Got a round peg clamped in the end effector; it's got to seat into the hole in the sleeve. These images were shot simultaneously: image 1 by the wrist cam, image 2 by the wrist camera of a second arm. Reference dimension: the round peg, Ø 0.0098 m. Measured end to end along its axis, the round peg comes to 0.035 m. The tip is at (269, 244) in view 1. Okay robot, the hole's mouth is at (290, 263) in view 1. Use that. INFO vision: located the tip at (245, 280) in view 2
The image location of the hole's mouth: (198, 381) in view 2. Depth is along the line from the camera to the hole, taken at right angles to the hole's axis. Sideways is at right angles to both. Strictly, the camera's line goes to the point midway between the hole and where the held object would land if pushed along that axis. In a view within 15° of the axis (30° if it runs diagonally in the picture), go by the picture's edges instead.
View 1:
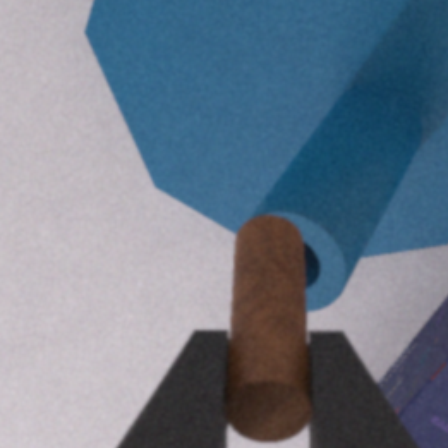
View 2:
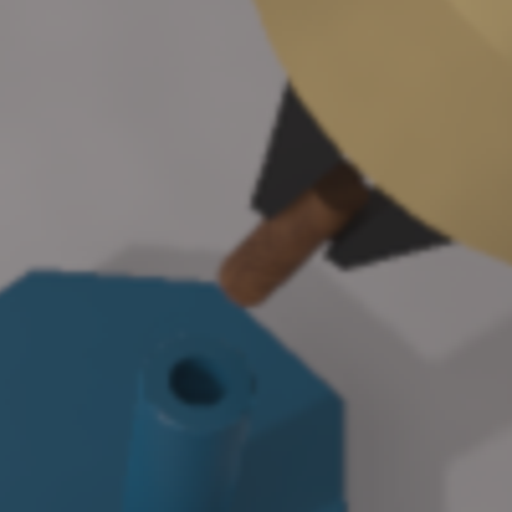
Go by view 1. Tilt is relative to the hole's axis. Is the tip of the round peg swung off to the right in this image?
No.
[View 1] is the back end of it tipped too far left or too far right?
right
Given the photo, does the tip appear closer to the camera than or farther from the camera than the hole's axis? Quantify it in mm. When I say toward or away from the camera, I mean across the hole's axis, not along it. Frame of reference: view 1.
12 mm closer
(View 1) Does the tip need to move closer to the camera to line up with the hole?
no
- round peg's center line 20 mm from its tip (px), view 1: (268, 331)
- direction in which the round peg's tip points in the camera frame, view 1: [-0.02, -0.62, 0.79]
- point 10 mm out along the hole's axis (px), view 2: (204, 347)
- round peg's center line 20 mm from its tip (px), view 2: (297, 227)
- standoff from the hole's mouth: 14 mm
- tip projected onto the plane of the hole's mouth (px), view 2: (235, 330)
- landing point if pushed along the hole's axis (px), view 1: (300, 197)
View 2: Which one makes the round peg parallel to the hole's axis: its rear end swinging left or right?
left
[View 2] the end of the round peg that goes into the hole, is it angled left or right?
left
